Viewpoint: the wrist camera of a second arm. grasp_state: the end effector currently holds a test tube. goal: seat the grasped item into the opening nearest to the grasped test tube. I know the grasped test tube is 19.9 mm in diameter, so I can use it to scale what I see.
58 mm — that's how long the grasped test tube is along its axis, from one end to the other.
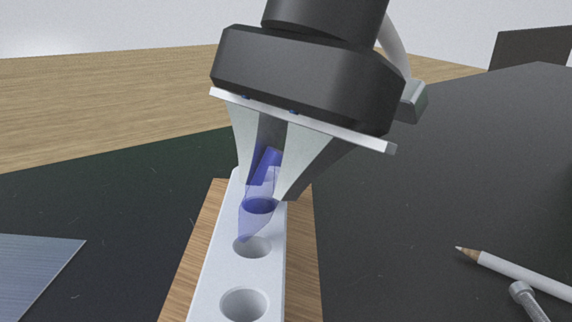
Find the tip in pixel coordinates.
[241, 240]

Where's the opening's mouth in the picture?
[253, 245]

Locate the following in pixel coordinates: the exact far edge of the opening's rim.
[253, 234]

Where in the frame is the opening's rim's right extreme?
[271, 245]

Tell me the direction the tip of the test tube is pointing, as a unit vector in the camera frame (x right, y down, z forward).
[-0.43, 0.89, 0.11]

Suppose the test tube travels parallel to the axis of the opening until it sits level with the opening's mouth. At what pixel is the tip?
[241, 244]

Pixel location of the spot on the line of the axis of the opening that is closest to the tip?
[253, 242]

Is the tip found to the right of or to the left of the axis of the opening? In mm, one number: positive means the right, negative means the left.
-7.0

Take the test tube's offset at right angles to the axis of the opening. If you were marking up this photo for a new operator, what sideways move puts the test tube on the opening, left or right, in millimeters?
Right, 7.0 mm

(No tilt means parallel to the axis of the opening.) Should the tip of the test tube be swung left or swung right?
It should be swung right.

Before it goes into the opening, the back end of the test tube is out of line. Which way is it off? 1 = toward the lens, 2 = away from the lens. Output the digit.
2
